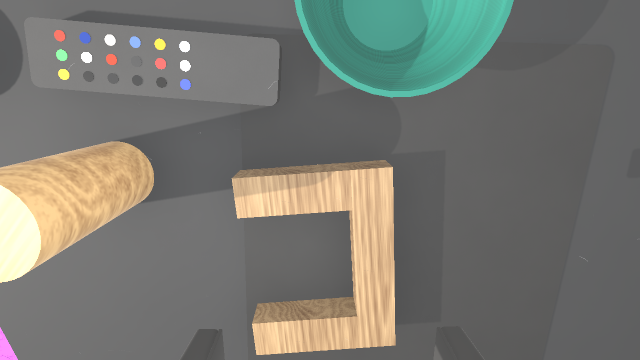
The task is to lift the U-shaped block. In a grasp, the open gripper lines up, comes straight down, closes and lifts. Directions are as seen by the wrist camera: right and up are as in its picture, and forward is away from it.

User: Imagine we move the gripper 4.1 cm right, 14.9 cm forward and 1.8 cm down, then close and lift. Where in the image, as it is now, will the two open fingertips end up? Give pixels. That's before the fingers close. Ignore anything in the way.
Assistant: (326, 279) and (422, 278)

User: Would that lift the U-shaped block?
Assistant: Yes.
